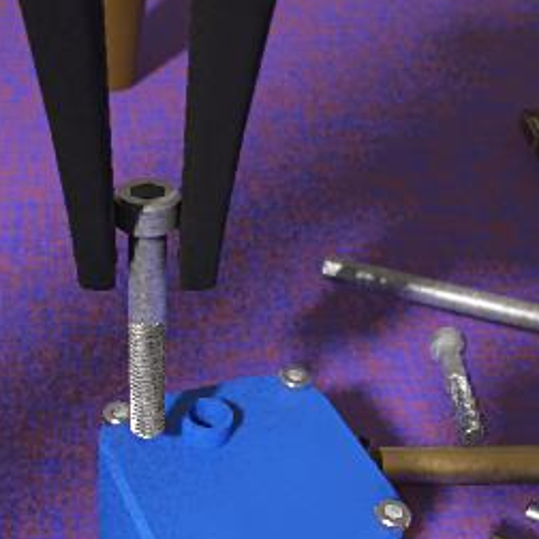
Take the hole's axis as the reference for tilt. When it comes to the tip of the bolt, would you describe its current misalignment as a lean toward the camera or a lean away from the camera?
Toward
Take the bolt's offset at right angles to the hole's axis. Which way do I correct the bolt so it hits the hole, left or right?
right
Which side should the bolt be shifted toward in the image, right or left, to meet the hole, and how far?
Right, 10.3 mm
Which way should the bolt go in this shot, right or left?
It should go right.
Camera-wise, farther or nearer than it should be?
Nearer
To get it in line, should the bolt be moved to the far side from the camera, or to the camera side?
To the far side from the camera, 8.4 mm.
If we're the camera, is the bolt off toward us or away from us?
toward us
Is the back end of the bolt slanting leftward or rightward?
It slants leftward.
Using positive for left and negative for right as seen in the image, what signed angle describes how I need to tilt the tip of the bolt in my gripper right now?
3°
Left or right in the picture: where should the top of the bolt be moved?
Right
